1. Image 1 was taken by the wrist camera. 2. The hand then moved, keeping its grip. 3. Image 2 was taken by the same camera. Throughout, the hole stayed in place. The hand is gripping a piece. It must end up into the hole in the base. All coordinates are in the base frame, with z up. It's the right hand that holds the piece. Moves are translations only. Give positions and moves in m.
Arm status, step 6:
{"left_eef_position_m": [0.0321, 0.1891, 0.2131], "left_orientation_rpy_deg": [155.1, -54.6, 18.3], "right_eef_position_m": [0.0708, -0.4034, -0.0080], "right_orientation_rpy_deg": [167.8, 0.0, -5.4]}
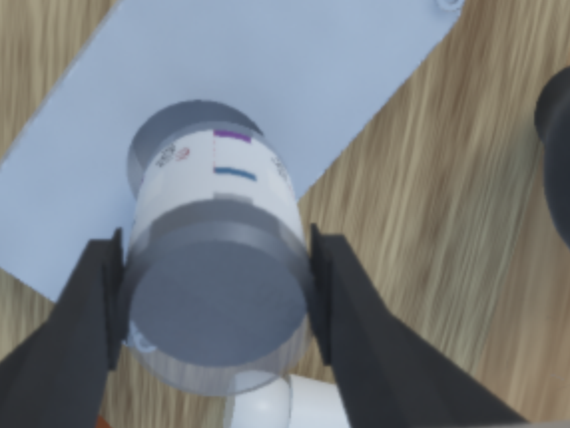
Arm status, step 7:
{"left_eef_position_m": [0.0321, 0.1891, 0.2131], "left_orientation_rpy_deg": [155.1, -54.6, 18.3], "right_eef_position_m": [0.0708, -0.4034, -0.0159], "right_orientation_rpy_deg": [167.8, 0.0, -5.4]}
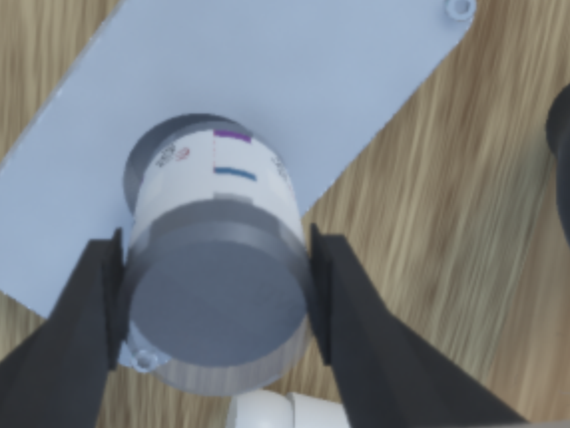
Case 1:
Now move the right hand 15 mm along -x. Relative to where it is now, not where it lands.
[-0.0150, 0.0000, 0.0000]
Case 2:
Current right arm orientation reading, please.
[167.8, 0.0, -5.4]
